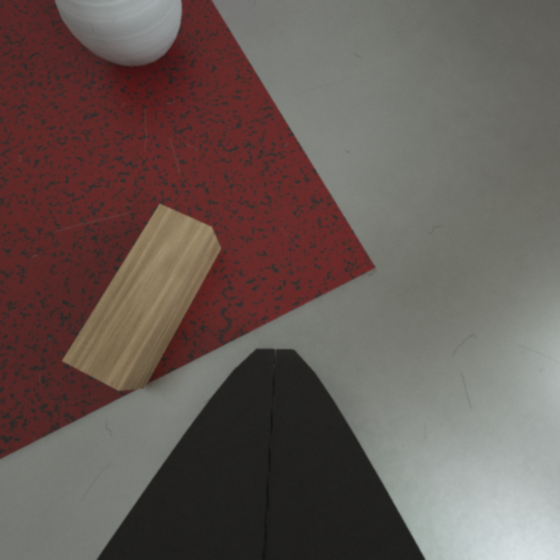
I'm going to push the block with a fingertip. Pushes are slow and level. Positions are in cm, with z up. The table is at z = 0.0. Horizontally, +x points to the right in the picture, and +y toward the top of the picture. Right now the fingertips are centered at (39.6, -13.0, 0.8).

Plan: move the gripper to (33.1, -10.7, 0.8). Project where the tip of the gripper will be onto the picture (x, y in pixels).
(92, 291)

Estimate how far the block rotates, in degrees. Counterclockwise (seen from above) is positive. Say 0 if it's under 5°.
-60
